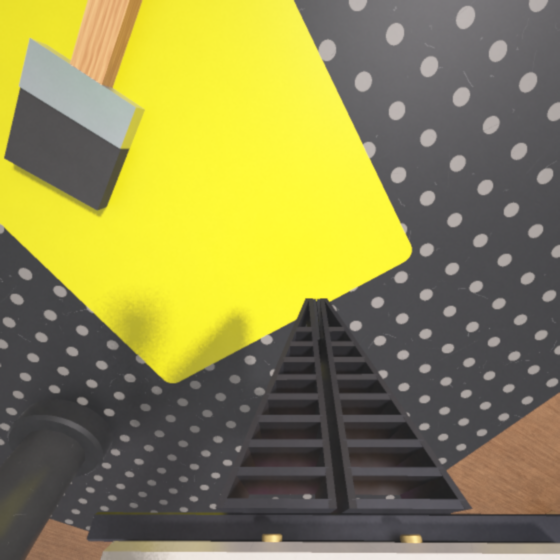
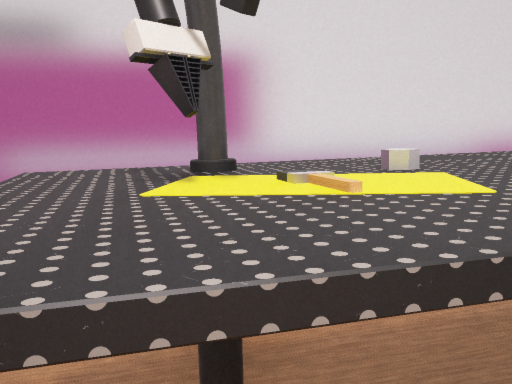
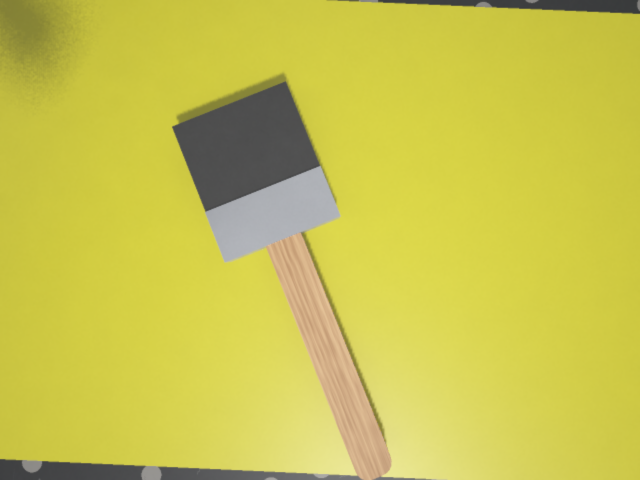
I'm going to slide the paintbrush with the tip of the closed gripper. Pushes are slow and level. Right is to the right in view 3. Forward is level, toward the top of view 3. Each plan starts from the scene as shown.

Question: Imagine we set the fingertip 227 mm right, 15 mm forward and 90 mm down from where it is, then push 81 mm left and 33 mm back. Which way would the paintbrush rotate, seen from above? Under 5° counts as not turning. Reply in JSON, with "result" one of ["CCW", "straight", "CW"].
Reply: {"result": "CW"}

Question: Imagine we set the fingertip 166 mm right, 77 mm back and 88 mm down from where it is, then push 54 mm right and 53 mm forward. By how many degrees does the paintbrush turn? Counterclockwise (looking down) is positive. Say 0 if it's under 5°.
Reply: 23

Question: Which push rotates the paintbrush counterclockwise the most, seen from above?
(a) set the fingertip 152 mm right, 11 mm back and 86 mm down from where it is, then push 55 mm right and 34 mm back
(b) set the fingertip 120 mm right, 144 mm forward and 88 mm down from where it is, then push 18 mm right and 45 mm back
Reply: (a)

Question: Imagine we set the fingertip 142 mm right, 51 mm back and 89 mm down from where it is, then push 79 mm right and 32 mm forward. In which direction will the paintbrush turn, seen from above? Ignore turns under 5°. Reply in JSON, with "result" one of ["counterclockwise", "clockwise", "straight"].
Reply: {"result": "counterclockwise"}

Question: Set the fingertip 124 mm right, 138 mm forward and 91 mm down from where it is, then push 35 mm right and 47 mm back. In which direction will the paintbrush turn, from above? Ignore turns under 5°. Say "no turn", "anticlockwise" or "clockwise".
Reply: clockwise

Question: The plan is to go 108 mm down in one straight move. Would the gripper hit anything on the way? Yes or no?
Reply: Yes

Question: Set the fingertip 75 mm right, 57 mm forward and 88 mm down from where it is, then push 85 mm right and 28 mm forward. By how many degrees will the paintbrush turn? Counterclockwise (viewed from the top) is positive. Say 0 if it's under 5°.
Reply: -27

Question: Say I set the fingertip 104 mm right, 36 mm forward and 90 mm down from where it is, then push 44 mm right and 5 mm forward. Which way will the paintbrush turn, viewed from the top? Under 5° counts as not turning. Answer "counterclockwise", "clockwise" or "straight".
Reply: straight

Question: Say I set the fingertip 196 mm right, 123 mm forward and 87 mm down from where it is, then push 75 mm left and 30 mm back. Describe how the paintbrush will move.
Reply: It slides, and turns counterclockwise by about 25° (seen from above).
